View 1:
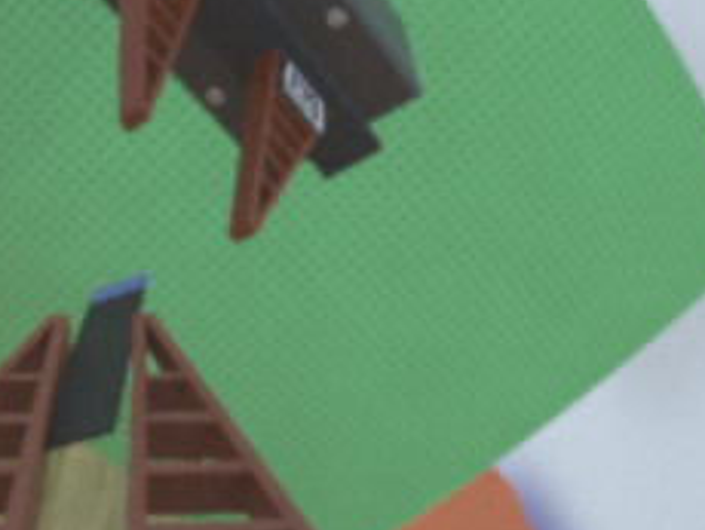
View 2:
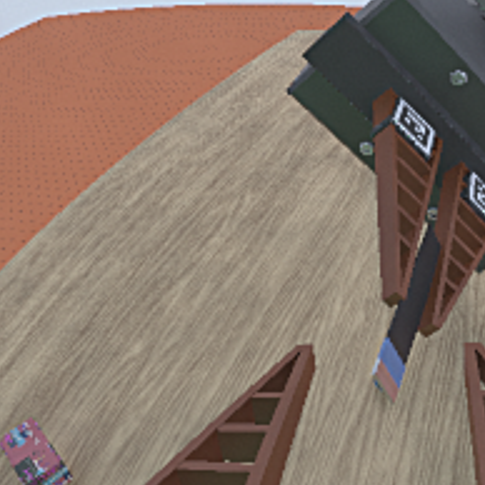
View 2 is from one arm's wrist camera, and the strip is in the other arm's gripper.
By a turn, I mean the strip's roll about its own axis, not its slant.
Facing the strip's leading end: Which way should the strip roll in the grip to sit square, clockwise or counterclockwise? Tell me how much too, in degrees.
Counterclockwise, 20 deg
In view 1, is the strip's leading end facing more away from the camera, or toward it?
Away
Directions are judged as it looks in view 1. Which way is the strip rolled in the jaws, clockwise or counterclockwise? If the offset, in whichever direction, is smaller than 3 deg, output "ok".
Counterclockwise
